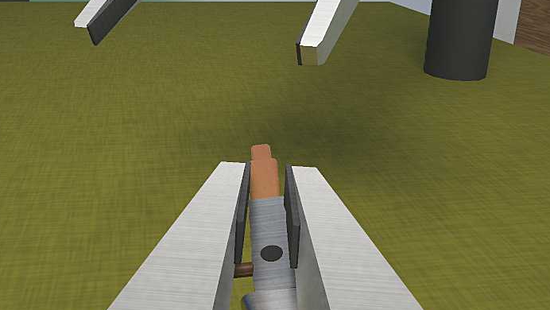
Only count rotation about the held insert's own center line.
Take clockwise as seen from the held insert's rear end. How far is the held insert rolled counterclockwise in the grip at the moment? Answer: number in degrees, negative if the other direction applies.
9
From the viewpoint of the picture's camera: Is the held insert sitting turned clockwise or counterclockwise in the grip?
Counterclockwise
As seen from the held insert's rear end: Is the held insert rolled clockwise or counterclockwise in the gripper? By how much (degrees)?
Counterclockwise, 9 degrees
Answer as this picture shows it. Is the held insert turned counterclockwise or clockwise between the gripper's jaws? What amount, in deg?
Counterclockwise, 9 degrees
